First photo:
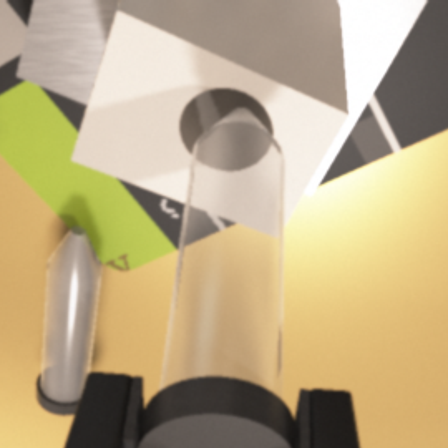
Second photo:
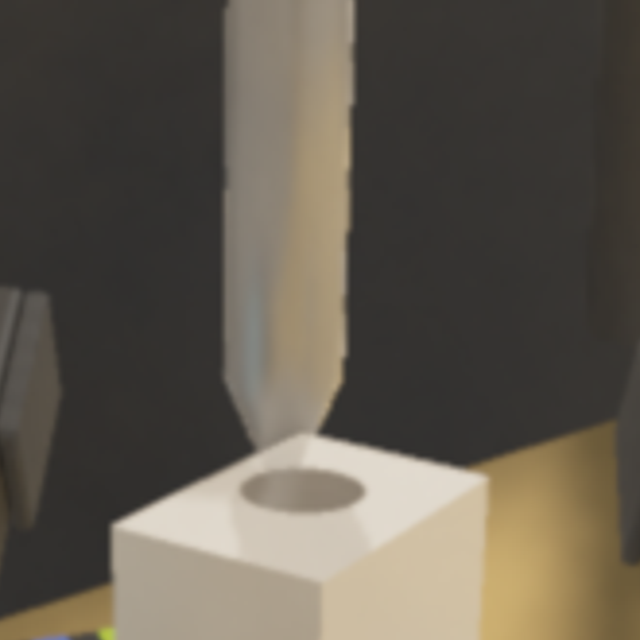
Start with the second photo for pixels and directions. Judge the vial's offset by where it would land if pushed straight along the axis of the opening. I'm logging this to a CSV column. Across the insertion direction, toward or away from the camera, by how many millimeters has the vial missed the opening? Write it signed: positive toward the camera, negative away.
-5
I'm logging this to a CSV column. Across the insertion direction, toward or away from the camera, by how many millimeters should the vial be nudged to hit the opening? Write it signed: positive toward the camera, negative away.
5
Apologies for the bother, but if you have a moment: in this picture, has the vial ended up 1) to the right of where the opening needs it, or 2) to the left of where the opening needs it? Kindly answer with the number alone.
2
